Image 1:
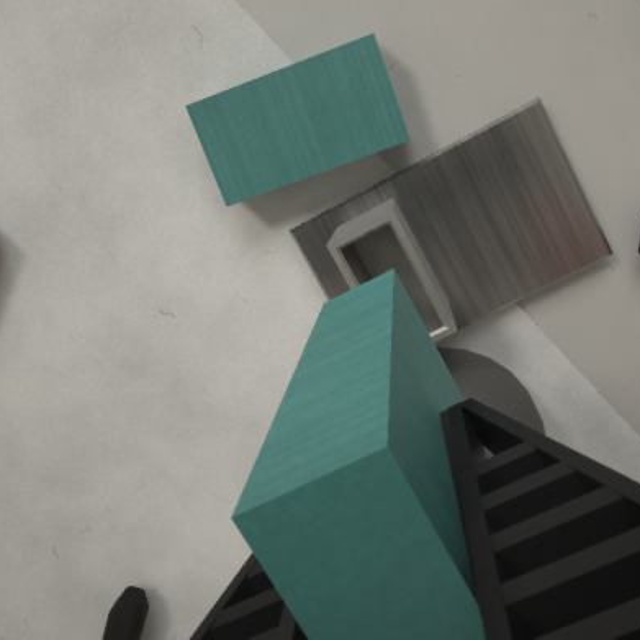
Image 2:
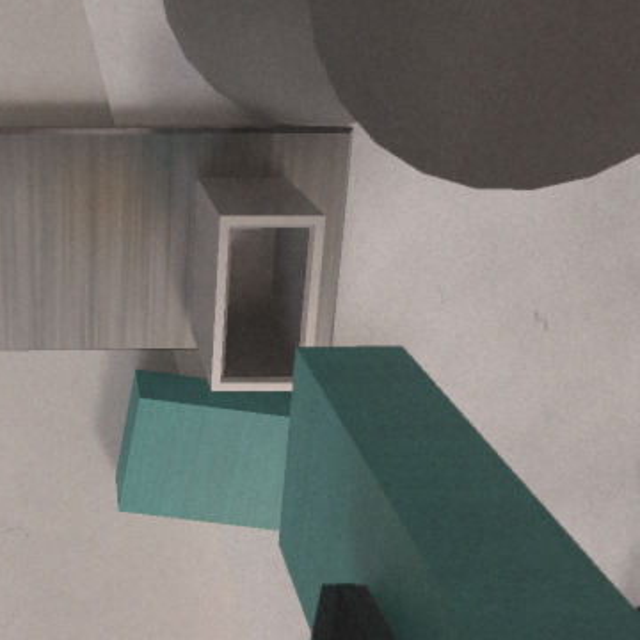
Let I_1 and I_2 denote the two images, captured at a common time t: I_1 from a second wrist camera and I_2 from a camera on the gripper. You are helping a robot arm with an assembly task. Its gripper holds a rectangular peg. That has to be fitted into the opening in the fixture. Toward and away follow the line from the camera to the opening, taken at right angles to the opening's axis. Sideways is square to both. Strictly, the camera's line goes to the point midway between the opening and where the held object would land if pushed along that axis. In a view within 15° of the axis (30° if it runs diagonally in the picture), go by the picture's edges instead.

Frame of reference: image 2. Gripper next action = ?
Move the rectangular peg 1.0 mm right and 0.8 mm away from the camera. Then slide it straight in.

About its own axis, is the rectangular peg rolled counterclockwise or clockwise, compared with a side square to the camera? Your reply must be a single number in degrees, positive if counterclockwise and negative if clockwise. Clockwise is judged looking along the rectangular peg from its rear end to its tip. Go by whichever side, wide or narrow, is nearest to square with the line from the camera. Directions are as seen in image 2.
-30

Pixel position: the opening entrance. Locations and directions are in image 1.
[392, 288]

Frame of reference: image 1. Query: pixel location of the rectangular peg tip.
[399, 359]

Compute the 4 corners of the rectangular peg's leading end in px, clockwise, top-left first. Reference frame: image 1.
[323, 303], [393, 268], [472, 414], [403, 445]

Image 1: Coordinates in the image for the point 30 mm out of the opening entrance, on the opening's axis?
[391, 333]

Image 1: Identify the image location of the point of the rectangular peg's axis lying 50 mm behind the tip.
[399, 633]

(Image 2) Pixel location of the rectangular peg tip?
[338, 449]

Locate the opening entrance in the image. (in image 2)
[266, 306]

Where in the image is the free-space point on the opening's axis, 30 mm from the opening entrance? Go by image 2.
[317, 395]

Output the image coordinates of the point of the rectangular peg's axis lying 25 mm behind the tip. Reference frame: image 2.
[427, 607]

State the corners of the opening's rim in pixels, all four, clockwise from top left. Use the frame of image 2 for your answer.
[233, 229], [310, 229], [298, 379], [224, 379]

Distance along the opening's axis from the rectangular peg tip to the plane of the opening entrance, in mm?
42.9 mm

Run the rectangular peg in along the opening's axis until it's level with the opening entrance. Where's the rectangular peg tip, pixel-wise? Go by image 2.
[258, 305]

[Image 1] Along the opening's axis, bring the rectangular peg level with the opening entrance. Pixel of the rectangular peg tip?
[397, 287]

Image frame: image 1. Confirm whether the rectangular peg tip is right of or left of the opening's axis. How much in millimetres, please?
right, 1.2 mm

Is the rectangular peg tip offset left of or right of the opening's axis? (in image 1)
right
